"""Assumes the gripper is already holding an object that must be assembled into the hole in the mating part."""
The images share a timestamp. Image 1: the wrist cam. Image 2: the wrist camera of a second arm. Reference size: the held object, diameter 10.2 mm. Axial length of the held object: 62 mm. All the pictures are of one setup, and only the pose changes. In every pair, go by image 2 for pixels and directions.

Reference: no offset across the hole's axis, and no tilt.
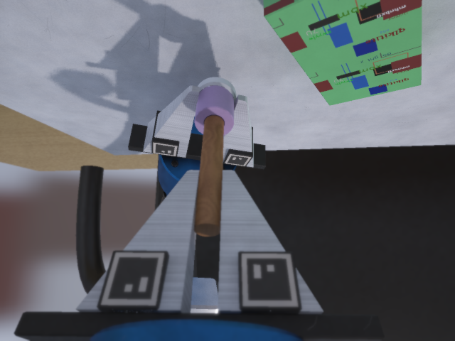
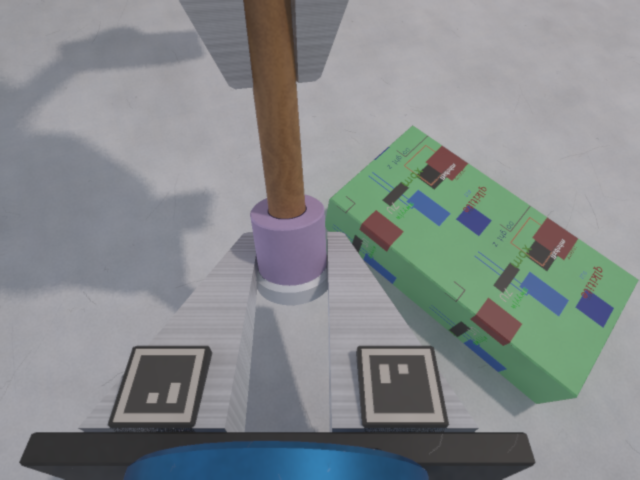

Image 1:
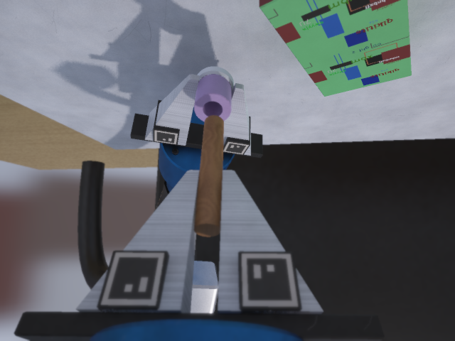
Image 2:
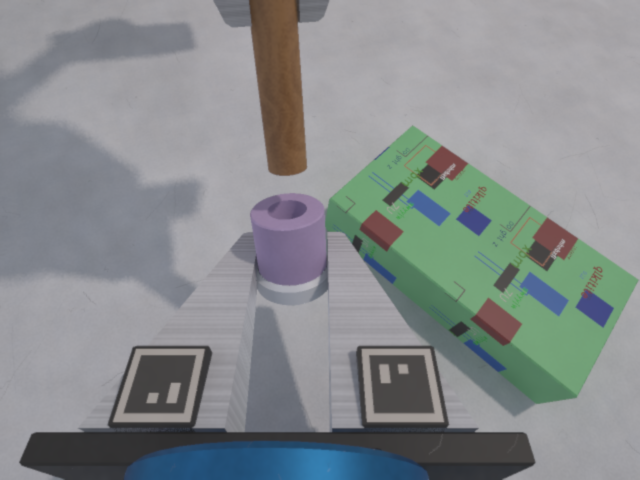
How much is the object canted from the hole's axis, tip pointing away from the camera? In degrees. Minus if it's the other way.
0
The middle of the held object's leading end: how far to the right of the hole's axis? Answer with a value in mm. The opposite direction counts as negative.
1.2
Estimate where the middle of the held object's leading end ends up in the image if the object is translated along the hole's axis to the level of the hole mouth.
x=291, y=208

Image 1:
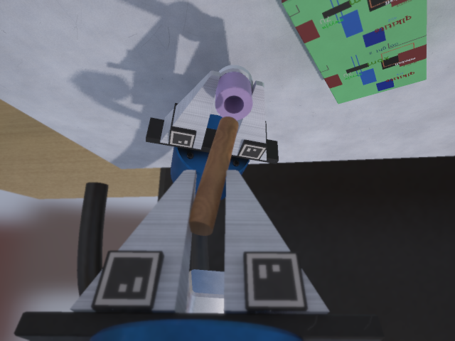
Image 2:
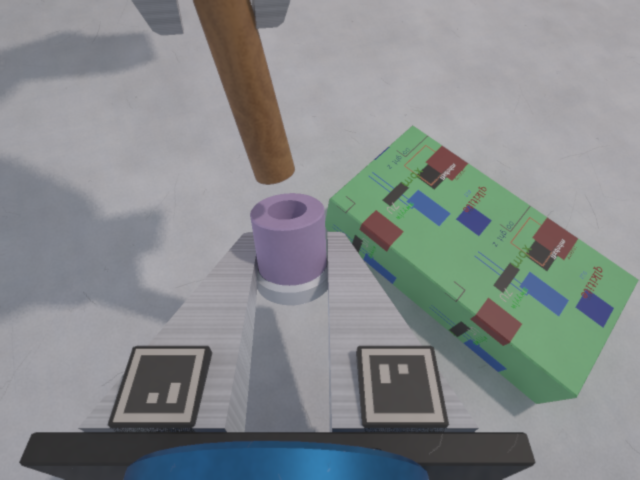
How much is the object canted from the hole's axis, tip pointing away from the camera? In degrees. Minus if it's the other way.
7
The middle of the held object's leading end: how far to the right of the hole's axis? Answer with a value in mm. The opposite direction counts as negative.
-2.1
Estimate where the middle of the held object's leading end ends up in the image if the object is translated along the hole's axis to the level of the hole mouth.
x=280, y=218

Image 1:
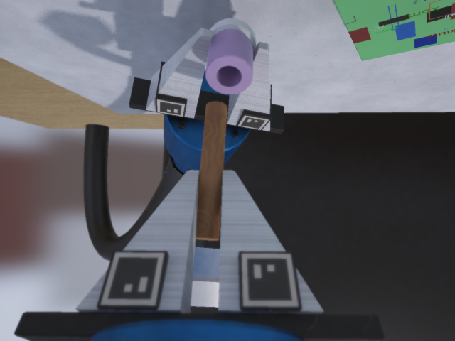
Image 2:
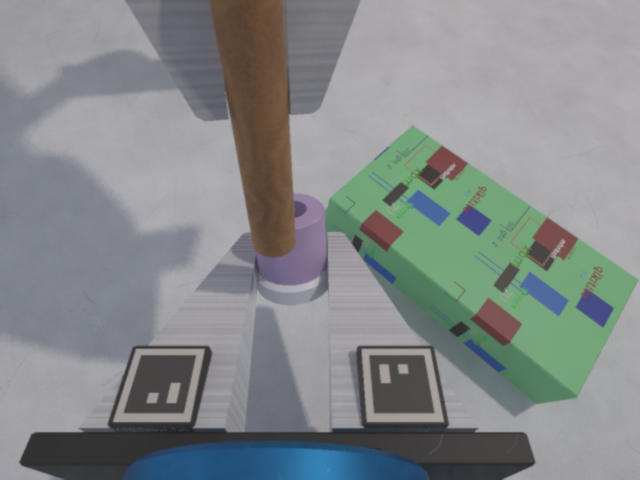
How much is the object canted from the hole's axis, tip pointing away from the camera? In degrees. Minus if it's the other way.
14
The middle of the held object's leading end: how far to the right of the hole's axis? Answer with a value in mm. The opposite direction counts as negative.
-4.1
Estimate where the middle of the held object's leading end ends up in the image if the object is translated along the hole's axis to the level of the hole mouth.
x=275, y=246
